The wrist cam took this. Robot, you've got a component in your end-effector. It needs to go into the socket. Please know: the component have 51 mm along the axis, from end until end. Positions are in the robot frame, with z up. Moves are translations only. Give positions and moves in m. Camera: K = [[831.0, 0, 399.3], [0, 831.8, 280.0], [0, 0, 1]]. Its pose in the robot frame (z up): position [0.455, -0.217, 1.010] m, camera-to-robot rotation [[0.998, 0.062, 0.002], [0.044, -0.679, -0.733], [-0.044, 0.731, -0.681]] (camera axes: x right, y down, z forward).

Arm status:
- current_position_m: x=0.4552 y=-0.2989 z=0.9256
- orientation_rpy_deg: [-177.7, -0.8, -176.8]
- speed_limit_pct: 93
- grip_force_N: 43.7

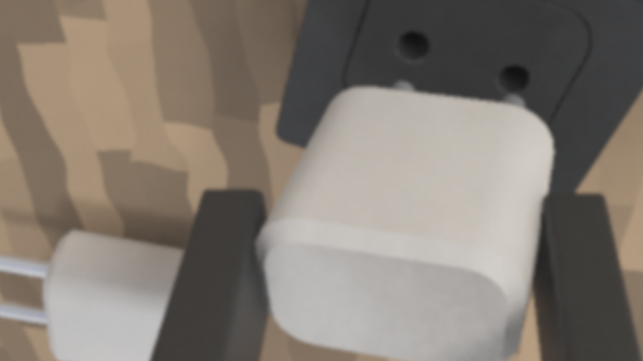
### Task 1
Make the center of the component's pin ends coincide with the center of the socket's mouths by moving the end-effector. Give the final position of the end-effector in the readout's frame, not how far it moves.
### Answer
x=0.4561 y=-0.2962 z=0.9193

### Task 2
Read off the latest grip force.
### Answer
43.7 N
